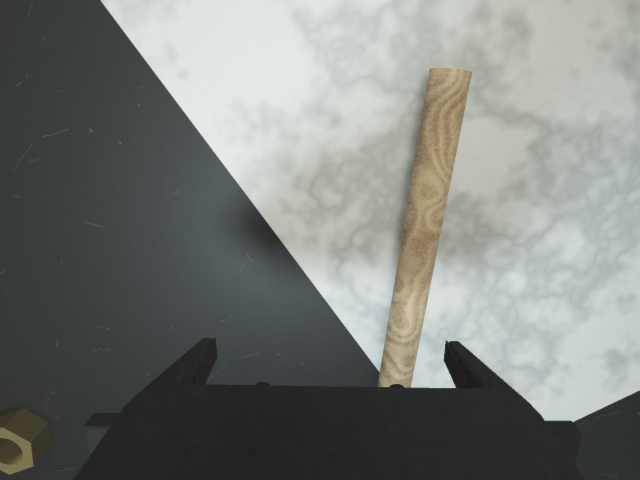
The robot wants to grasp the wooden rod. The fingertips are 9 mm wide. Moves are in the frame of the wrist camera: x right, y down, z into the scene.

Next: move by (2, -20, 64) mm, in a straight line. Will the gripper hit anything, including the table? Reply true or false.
true
